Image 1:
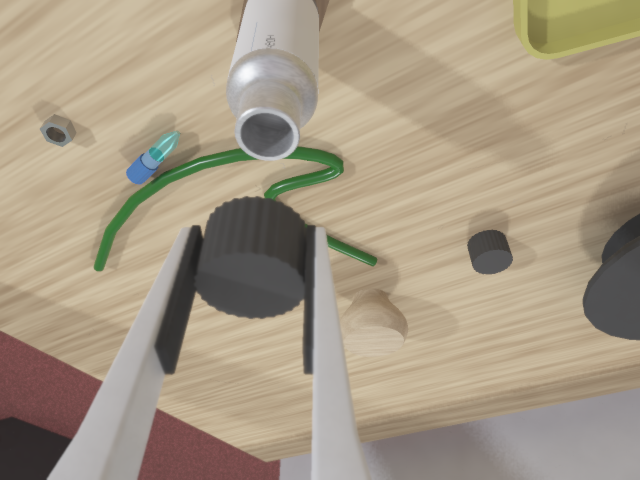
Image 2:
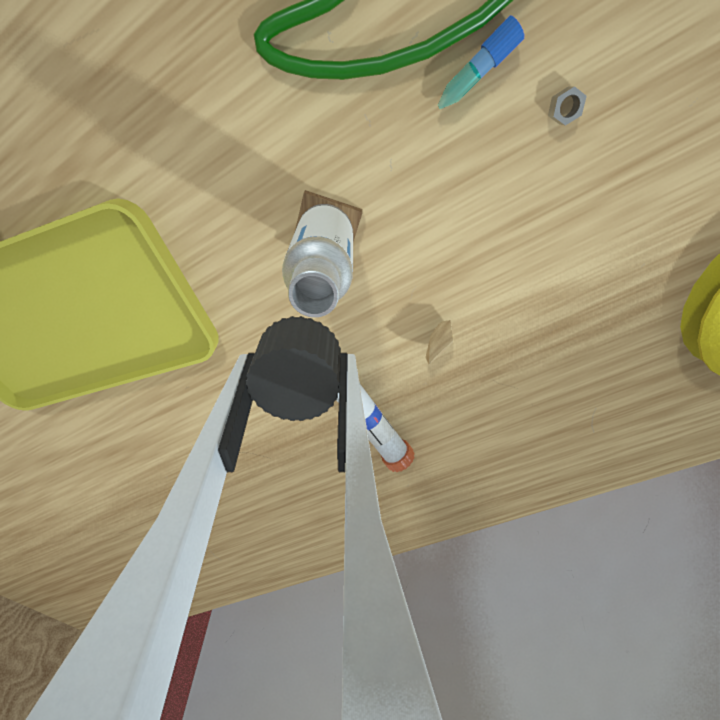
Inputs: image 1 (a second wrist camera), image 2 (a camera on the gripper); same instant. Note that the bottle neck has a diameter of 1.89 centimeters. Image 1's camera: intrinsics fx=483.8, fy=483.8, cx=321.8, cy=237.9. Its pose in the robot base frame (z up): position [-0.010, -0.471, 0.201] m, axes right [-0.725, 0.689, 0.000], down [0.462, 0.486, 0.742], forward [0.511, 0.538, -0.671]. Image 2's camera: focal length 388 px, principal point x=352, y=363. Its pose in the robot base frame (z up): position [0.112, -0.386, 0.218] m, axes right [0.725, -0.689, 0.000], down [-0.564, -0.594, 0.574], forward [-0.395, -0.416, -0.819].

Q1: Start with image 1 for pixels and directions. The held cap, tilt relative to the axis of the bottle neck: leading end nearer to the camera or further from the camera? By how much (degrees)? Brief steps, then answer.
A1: If it were straight, the held cap would be seen about 48° from end-on
It's seen about 48° from end-on
Its back end leans 48 - 48 = 0°
Final answer: 0°
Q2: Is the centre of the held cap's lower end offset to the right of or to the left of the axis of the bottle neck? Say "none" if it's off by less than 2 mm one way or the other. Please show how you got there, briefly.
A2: Leading end at x=257, y=233, bottle neck at x=267, y=135
Gap along the axis ≈ 38.3 mm
Pushed straight on, it lands at x=269, y=135
Its miss has a component of 2.1 px to the right
Scale that way ≈ 3.49 px/mm
Offset = 2.1 / 3.49 = 0.6 mm
Final answer: none
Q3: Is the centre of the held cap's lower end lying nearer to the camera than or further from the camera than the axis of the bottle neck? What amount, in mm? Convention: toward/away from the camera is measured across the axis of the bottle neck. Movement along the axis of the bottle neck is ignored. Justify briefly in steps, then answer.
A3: Image 1: leading end at x=257, y=233, bottle neck at x=267, y=135
Image 2: leading end at x=300, y=352, bottle neck at x=313, y=295
Let g be the gap along the axis, d the offset away from image 1's camera, and s the offset to the right in image 1
s ≈ 0.6 mm
In image 1 it looks 22.6 mm out along the axis: 0.59 g + 0.8 d = 22.6
In image 2 it looks 16.8 mm out along the axis: 0.43 g - 0.9 d + 0.04 s = 16.8
Solving: g = 38.6 mm, d = -0.2 mm
Final answer: nearer, 0.2 mm
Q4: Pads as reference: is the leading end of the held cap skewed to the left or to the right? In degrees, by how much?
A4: 0°
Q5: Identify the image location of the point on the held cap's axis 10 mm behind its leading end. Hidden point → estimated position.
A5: x=253, y=266
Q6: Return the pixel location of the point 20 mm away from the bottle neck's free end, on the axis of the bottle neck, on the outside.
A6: x=261, y=181
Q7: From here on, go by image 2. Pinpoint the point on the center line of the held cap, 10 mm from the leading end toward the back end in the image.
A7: x=295, y=372
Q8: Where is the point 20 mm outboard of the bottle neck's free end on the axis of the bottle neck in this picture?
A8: x=308, y=321
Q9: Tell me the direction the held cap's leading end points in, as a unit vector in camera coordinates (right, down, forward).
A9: [0.00, -0.57, 0.82]
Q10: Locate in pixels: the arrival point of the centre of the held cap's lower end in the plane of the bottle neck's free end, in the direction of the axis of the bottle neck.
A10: x=311, y=295
